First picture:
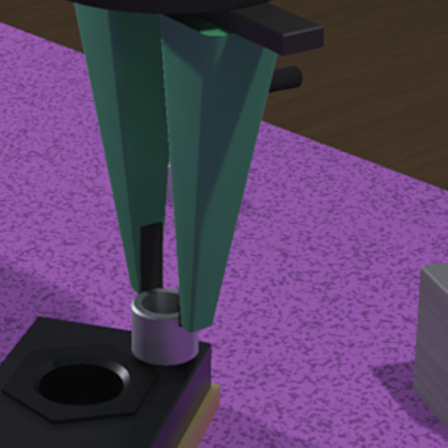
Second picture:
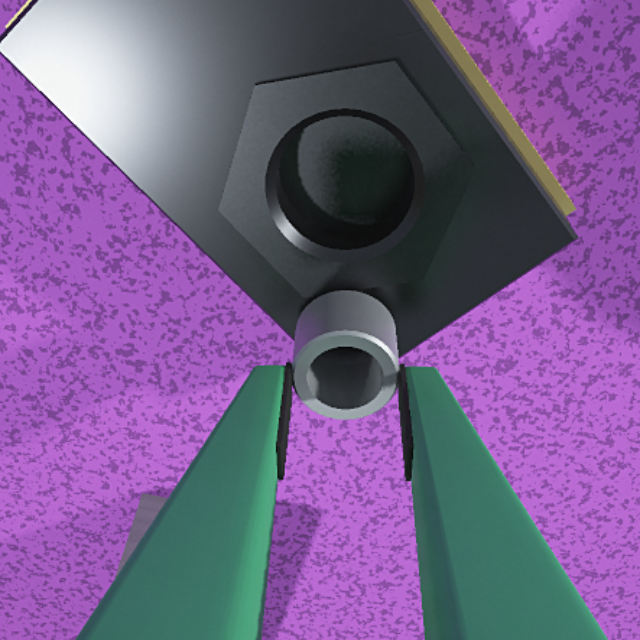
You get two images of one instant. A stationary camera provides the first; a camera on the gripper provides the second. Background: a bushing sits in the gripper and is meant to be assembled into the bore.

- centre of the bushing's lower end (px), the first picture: (165, 348)
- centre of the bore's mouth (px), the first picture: (80, 380)
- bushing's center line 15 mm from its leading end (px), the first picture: (165, 305)
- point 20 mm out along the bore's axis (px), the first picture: (79, 321)
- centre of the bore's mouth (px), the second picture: (345, 190)
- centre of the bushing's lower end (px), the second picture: (345, 334)
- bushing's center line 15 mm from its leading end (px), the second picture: (345, 375)
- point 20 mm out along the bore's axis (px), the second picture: (344, 234)
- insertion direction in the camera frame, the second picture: [0.00, -0.56, 0.83]
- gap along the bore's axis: 2 mm
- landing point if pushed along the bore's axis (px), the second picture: (345, 330)
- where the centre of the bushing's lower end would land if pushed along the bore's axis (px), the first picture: (165, 353)

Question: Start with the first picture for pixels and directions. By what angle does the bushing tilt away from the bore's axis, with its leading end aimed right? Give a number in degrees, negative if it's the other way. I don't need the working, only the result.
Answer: 0

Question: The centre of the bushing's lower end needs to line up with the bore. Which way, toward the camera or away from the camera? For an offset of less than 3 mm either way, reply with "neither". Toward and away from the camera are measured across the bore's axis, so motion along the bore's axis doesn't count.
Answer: toward

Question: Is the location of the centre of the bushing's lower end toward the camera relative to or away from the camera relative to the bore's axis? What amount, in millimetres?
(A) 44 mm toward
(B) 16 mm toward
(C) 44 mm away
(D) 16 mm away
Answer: D

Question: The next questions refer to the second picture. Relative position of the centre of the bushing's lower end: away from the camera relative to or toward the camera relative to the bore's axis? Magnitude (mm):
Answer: away, 31 mm

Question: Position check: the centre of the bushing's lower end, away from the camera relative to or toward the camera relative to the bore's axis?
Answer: away

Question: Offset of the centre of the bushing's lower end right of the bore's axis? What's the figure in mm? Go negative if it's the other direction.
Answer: 0
